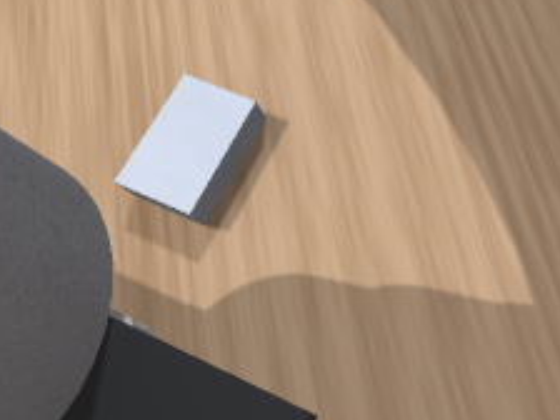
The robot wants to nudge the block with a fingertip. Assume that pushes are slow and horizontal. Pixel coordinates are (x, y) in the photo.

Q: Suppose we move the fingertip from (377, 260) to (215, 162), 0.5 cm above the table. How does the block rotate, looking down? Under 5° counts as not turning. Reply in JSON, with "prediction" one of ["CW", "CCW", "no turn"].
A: {"prediction": "no turn"}
